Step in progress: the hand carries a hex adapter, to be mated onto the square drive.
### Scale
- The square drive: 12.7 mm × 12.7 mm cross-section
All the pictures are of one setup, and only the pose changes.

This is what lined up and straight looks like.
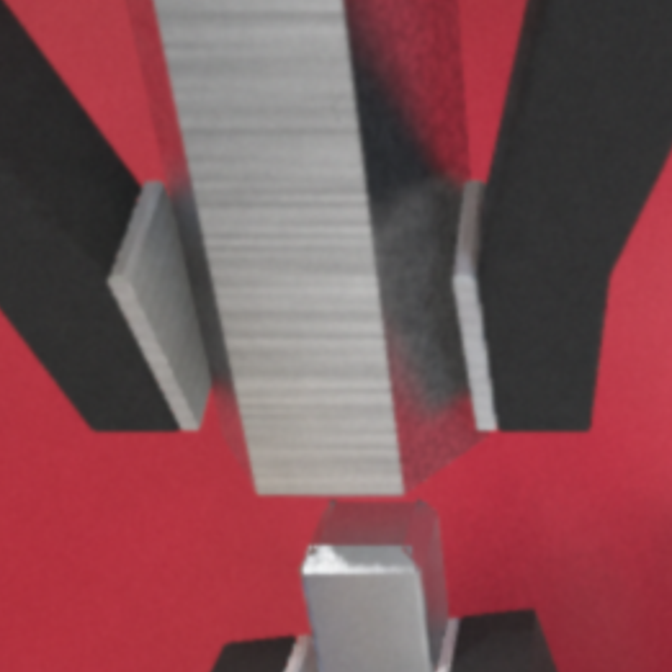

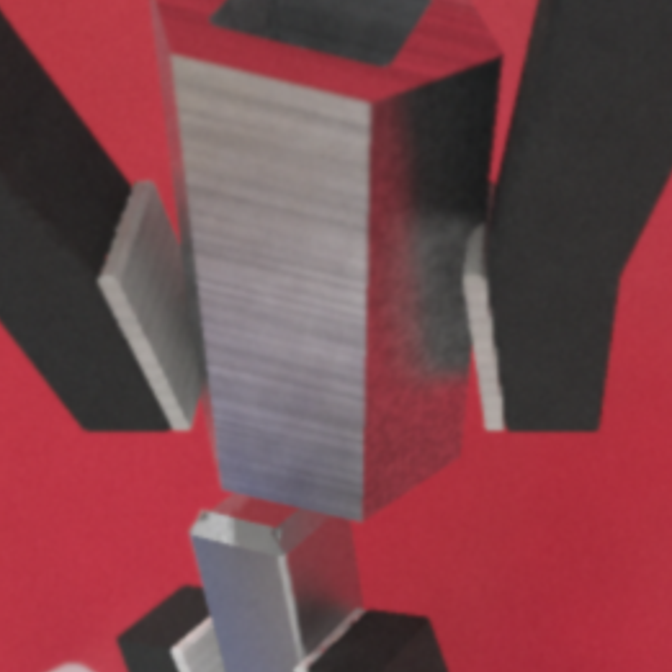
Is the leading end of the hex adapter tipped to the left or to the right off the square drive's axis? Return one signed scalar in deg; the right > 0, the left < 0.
-5

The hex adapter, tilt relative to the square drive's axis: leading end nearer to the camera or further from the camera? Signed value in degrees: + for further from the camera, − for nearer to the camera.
+17

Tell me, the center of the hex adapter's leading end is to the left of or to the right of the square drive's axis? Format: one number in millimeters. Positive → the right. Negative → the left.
+7.7

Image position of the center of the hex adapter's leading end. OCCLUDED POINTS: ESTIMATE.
[330, 428]

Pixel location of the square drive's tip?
[266, 500]
